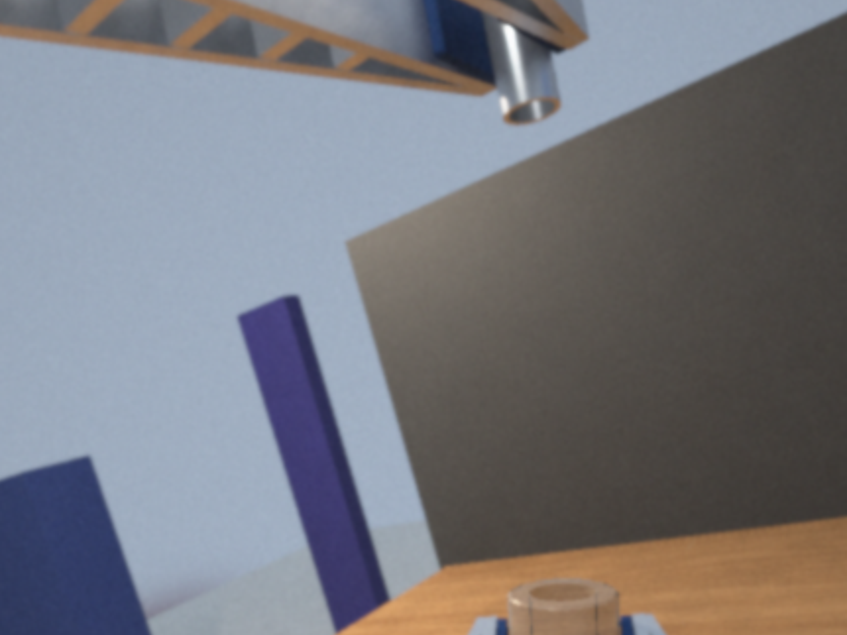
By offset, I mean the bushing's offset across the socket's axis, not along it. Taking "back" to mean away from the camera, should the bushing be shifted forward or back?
back
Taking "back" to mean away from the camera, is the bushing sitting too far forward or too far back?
too far forward
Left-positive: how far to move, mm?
-1 mm
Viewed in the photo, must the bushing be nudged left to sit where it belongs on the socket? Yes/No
No
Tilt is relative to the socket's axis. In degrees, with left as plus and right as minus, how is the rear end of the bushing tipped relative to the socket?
+9°
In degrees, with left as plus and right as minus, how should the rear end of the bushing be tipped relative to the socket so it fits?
-9°
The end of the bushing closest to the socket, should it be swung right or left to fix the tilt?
It should be swung left.
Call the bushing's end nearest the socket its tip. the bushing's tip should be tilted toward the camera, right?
no
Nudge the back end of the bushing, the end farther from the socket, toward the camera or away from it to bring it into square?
Toward the camera
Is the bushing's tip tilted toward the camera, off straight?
Yes.
